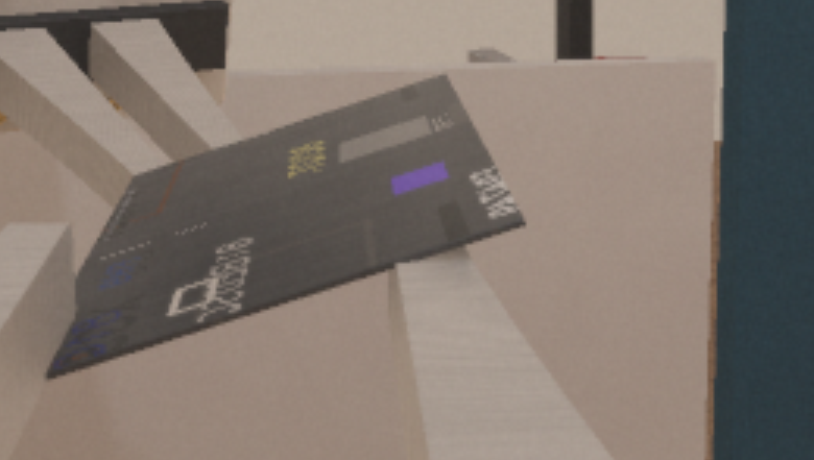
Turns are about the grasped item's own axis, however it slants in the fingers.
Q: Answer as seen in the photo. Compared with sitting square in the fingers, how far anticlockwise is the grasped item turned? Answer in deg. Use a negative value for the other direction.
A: +18
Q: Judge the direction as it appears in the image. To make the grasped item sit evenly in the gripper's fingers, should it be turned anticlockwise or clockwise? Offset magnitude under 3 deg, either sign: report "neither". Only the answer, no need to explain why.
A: Clockwise
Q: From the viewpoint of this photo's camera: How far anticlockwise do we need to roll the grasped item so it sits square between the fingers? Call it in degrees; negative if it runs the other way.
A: -18
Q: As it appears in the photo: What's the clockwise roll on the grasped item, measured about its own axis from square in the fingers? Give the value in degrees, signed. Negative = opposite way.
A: -18
